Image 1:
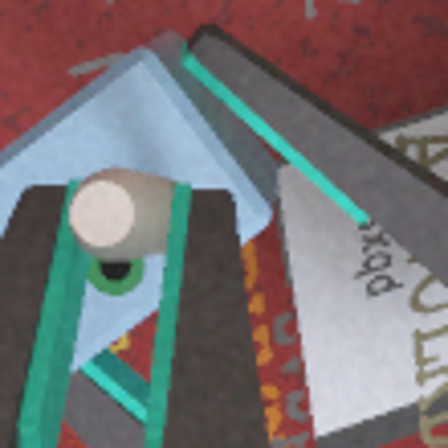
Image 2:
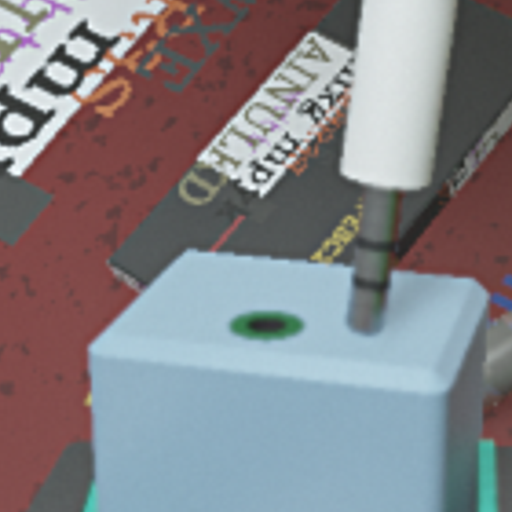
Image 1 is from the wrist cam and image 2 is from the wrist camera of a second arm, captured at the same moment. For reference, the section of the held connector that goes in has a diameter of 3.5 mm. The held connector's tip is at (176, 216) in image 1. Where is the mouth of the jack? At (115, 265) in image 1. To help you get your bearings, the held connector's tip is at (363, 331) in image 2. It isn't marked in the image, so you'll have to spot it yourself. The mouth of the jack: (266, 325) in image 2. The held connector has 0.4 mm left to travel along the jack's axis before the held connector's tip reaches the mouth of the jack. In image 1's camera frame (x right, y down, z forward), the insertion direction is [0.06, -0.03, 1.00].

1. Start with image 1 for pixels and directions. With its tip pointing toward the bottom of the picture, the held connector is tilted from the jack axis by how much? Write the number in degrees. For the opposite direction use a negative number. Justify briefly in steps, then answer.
Tip at (176, 216)
50 mm back along its center line: (112, 214)
If it were straight, that would be at (121, 314)
The difference has a component of 98.8 px toward the top of the picture
At about 12.13 px/mm, that's 98.8 / 12.13 = 8.1 mm
Its tail end leans asin(8.1 / 50) = 9° that way, so its tip points toward the bottom of the picture
=> 9
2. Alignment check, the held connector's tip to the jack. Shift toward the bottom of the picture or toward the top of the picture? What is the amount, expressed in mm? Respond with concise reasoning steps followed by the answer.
Tip at (176, 216), jack at (115, 265)
Gap along the axis ≈ 0.4 mm
Pushed straight in, it lands at (176, 216)
Its miss has a component of 49.7 px toward the top of the picture
Scale that way ≈ 8.94 px/mm
Offset = 49.7 / 8.94 = 5.6 mm
=> down, 5.6 mm
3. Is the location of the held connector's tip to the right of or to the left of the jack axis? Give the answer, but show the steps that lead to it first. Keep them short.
Tip at (176, 216), jack at (115, 265)
Gap along the axis ≈ 0.4 mm
Pushed straight in, it lands at (176, 216)
Its miss has a component of 61.3 px to the right
Scale that way ≈ 8.86 px/mm
Offset = 61.3 / 8.86 = 6.9 mm
=> right
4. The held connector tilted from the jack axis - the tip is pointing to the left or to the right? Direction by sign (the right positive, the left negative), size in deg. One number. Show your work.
Tip at (176, 216)
50 mm back along its center line: (112, 214)
If it were straight, that would be at (121, 314)
The difference has a component of 10.1 px to the left
At about 12.01 px/mm, that's 10.1 / 12.01 = 0.8 mm
Its tail end leans asin(0.8 / 50) = 1° that way, so its tip points to the right
=> 1
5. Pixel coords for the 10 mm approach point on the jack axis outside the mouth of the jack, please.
(103, 283)
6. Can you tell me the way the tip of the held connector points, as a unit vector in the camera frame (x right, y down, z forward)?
[0.08, 0.13, 0.99]
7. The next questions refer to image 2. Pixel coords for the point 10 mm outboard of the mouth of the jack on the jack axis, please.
(266, 219)
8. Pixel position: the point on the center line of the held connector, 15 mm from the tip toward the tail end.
(387, 165)
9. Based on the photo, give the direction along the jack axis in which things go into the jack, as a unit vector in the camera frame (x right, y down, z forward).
[-0.03, 0.94, 0.35]
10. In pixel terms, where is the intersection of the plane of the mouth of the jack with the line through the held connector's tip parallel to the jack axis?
(363, 335)
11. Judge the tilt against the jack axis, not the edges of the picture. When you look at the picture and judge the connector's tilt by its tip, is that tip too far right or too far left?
The tip is too far left.
